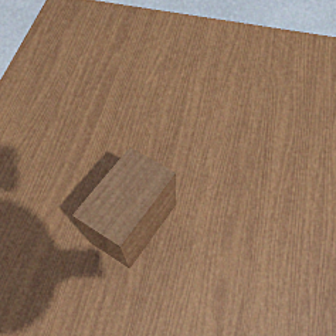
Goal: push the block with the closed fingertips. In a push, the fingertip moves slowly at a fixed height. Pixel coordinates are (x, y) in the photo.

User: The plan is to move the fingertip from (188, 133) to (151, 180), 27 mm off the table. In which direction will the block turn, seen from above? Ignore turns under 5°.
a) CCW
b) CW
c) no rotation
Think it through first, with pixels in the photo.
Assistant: In the photo, it goes mostly down.
The center of mass is at (129, 209).
The push's line passes through the center of mass.
Pushing down, through the center of mass, slides it with almost no turn.
Answer: c
